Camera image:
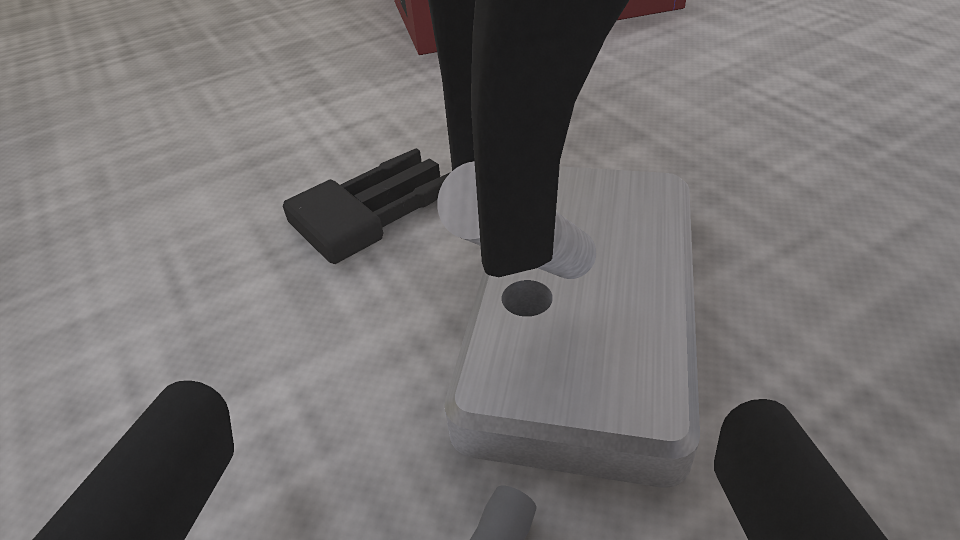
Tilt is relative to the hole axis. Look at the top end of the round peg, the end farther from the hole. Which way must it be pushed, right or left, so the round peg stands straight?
Right

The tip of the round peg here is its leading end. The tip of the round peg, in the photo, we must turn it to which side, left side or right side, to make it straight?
left

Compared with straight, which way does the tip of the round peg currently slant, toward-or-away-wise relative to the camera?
Away from the camera

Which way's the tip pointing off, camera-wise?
Away from the camera.

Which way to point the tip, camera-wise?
Toward the camera.

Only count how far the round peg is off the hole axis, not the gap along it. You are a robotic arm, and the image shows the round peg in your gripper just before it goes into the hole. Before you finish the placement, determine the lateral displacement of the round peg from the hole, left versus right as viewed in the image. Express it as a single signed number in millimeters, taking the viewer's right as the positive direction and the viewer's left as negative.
+8.2 mm
